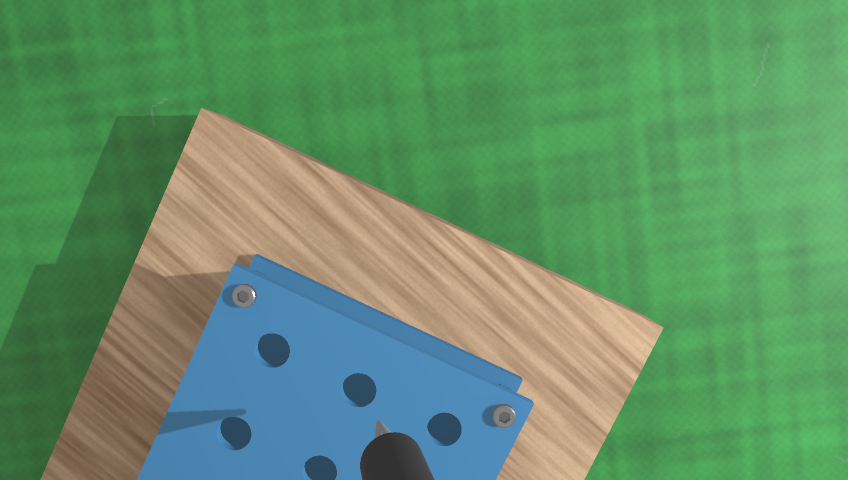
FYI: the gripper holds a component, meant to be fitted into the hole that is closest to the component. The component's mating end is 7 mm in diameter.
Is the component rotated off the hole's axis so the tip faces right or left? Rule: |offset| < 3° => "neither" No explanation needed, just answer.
left
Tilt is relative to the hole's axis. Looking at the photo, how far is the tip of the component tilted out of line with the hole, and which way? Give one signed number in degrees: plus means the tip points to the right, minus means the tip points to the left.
-11°
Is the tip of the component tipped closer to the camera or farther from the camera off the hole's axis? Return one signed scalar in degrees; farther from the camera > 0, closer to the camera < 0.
4
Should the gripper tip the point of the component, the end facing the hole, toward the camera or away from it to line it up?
Toward the camera
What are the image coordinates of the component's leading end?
[379, 424]
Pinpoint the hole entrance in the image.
[358, 390]
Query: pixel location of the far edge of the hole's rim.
[354, 406]
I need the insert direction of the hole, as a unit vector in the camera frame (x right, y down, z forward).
[0.00, -0.10, 1.00]
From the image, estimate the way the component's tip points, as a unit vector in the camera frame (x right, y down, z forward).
[-0.20, -0.08, 0.98]
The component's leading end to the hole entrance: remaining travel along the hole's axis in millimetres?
18.3 mm
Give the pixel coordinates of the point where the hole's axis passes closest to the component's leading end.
[349, 420]
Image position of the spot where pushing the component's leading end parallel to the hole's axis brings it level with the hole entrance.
[385, 393]
